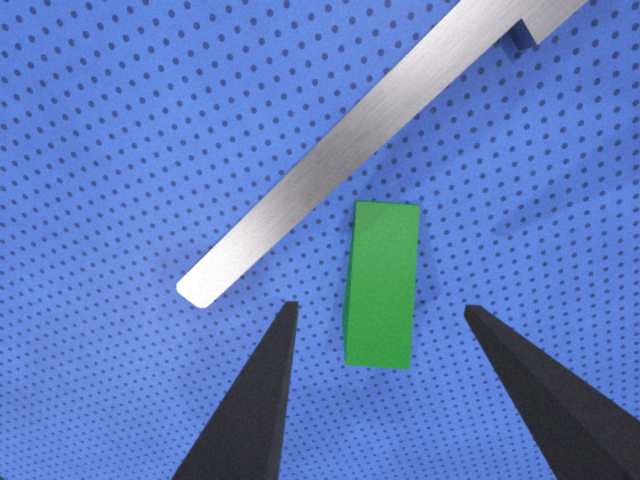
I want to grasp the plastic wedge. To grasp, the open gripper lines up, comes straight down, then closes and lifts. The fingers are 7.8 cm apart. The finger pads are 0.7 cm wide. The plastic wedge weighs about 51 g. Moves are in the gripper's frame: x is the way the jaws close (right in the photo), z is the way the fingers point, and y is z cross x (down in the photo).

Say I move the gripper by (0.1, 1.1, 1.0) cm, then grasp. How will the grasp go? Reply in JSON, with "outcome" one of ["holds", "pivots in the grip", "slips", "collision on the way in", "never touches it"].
{"outcome": "never touches it"}
